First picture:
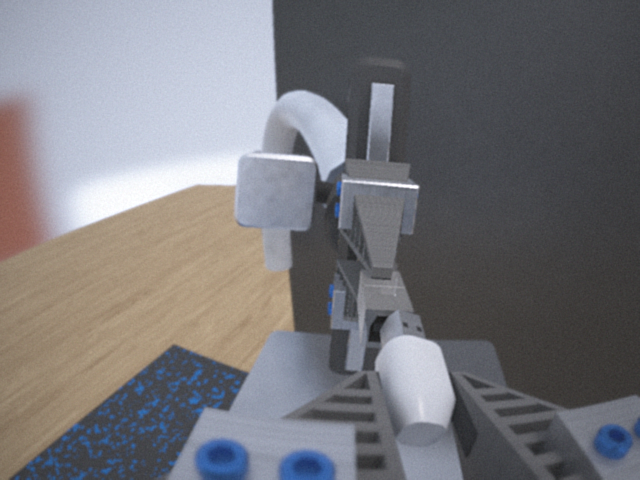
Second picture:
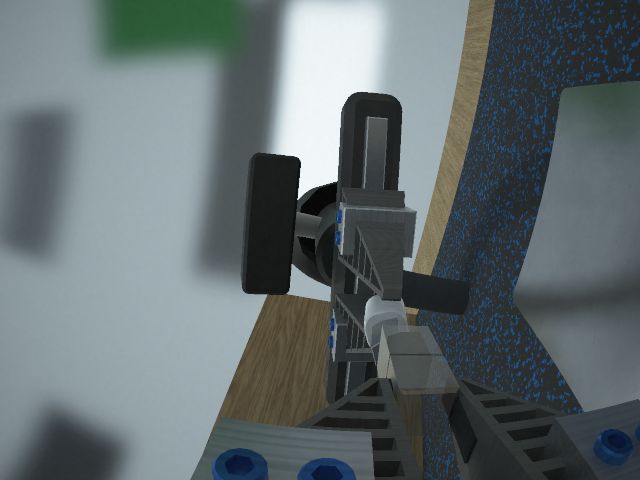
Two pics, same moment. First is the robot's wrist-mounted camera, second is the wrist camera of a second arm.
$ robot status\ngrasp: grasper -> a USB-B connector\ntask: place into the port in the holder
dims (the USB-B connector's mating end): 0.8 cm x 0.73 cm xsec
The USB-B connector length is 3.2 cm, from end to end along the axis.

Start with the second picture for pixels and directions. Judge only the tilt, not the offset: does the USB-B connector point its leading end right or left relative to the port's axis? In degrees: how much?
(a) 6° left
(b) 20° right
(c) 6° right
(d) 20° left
a
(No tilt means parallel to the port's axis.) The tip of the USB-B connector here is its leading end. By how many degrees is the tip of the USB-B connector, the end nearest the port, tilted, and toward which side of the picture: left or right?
6° to the left
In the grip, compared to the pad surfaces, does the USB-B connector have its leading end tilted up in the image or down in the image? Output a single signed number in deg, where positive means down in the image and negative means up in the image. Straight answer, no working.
0
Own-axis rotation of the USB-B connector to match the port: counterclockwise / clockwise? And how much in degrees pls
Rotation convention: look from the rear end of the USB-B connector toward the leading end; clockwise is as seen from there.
counterclockwise, 17°
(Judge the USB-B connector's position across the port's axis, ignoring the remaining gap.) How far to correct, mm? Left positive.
-3.8 mm
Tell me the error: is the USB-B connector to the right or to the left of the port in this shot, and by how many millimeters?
To the left, 3.8 millimeters
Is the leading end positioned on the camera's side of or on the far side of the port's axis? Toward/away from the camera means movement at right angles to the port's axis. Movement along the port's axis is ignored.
far side
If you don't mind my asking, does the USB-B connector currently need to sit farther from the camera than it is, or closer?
closer
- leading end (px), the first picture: (401, 323)
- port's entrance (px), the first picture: (386, 329)
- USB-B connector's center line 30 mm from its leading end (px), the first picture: (420, 427)
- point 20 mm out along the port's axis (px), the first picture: (396, 383)
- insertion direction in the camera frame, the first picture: [0.06, -0.30, 0.95]
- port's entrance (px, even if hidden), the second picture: (402, 347)
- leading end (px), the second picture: (387, 354)
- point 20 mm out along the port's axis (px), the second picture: (390, 313)
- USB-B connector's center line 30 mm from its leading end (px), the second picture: (385, 307)
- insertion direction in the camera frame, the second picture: [-0.05, 0.20, -0.98]
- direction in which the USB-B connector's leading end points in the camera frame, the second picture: [-0.16, 0.20, -0.97]
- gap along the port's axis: 1.6 mm
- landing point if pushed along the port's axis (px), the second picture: (388, 357)
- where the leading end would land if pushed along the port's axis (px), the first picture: (400, 320)
